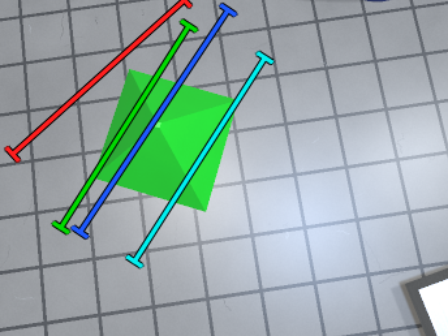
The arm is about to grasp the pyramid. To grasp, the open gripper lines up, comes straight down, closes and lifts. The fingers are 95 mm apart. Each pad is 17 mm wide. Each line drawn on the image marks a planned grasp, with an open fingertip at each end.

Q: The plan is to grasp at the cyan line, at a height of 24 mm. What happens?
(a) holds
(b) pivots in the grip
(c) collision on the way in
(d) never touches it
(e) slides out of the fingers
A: e
